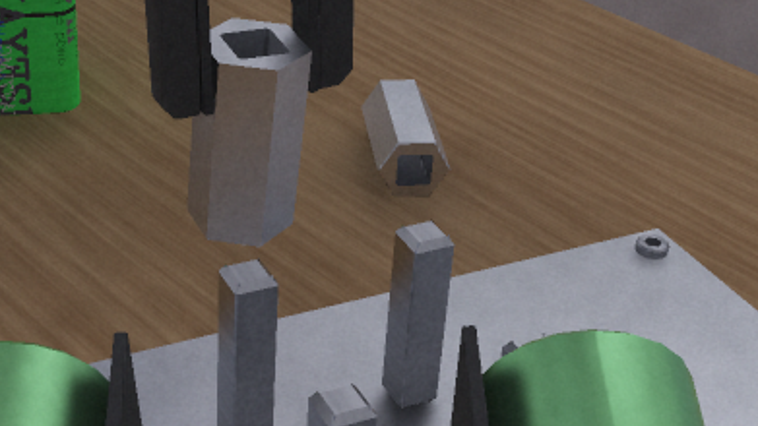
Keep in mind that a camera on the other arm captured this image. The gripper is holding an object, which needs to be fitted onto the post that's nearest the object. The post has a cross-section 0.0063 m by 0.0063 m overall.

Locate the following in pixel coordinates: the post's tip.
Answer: (248, 270)

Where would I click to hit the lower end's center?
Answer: (239, 218)

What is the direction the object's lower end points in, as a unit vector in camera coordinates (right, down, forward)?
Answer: [-0.08, 0.82, 0.56]

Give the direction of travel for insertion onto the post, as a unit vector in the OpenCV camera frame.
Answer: [-0.03, 0.84, 0.54]

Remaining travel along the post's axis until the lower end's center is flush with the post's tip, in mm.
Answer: 7.7 mm

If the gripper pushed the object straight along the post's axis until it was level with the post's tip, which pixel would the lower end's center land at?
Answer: (238, 267)

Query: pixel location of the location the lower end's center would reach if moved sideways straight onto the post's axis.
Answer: (249, 222)

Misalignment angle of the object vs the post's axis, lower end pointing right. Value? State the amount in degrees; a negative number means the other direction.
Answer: -3

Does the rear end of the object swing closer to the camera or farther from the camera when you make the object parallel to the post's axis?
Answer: farther

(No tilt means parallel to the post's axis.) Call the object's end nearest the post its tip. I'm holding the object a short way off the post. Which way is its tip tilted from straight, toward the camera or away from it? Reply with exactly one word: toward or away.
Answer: away

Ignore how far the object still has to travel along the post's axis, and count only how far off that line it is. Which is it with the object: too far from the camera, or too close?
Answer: Too far from the camera, 0.8 mm.

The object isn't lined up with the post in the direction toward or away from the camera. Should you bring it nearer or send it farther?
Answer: Nearer
